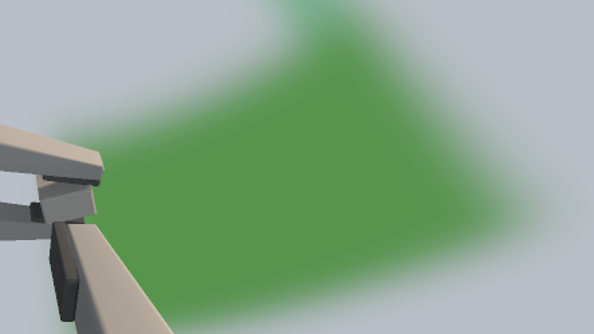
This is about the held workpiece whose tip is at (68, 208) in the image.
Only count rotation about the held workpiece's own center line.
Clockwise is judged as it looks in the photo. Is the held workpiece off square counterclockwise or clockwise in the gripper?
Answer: counterclockwise

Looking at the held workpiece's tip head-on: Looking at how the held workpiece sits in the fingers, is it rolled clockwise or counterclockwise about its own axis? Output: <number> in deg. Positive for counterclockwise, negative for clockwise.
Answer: 24

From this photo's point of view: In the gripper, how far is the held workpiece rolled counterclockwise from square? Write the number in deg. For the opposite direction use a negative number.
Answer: 24
